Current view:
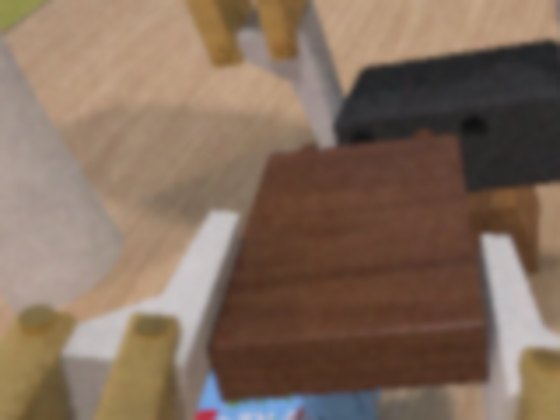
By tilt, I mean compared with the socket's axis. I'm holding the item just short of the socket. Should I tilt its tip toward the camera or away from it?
Toward the camera.
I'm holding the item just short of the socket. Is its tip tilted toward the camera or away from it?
Away from the camera.
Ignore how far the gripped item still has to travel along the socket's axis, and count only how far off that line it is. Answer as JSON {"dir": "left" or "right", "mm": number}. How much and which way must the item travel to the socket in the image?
{"dir": "right", "mm": 10}
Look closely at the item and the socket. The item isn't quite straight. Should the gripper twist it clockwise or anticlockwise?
anticlockwise
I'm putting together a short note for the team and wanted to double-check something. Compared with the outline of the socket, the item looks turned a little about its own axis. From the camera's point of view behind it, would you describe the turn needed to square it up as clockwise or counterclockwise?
Counterclockwise
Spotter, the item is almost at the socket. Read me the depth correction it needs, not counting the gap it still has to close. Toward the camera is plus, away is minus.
+4 mm
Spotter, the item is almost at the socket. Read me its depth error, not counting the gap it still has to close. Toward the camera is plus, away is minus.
-4 mm
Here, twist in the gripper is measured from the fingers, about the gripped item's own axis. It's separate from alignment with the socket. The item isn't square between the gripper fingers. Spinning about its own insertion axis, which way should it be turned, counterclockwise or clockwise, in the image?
clockwise
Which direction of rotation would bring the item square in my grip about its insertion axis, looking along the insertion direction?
Clockwise
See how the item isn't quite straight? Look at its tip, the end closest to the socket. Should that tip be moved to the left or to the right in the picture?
Right
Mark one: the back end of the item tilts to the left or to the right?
right
